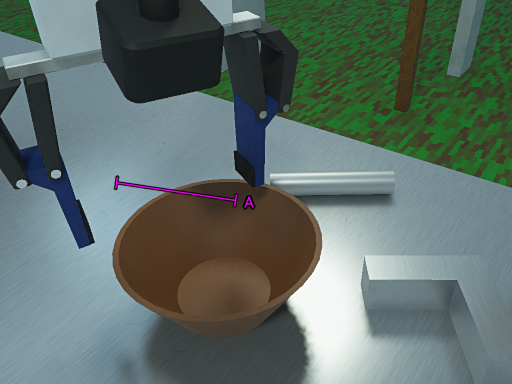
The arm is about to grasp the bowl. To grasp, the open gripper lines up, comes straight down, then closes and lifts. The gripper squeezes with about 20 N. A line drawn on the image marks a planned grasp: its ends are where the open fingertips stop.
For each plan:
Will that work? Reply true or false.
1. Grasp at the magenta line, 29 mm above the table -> false
